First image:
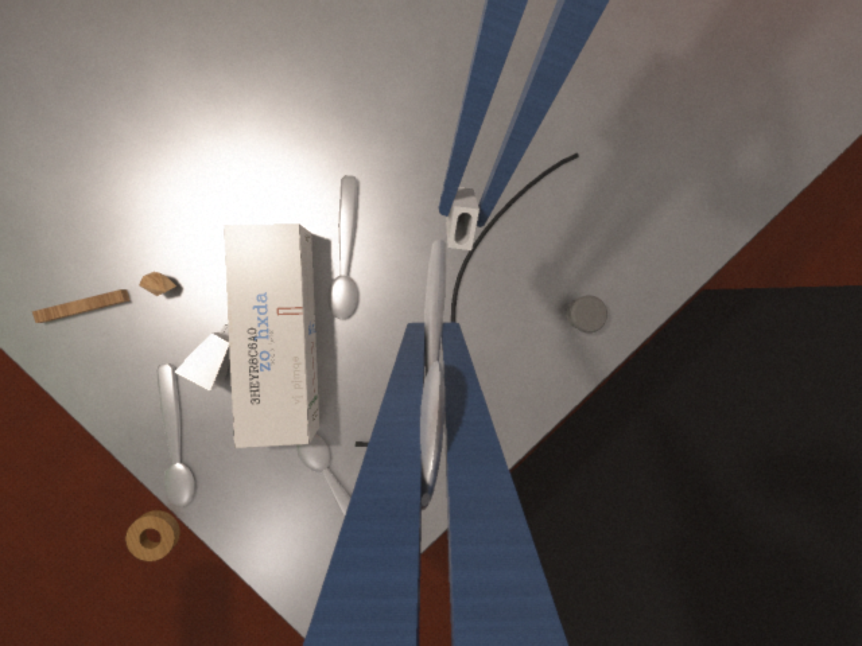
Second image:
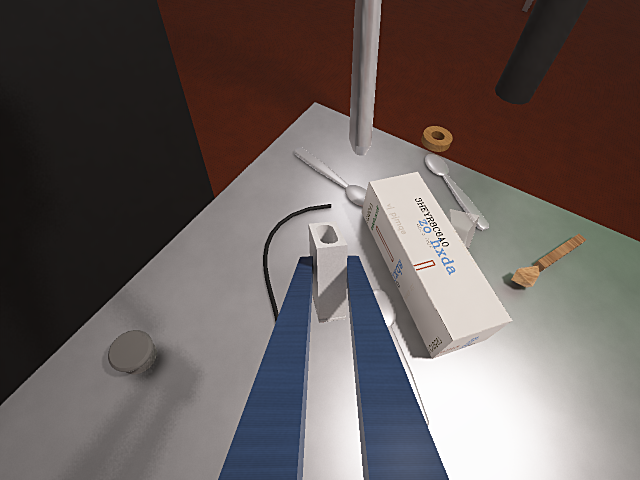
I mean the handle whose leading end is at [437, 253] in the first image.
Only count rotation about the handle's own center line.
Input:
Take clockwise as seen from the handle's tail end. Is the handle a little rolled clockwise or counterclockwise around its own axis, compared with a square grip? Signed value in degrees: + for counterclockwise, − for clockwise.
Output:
-10
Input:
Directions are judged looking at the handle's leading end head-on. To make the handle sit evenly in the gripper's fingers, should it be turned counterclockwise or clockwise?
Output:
Clockwise
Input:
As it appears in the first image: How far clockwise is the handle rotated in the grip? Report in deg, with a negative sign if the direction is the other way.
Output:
10
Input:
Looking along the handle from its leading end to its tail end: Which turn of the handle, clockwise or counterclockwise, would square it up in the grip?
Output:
Clockwise
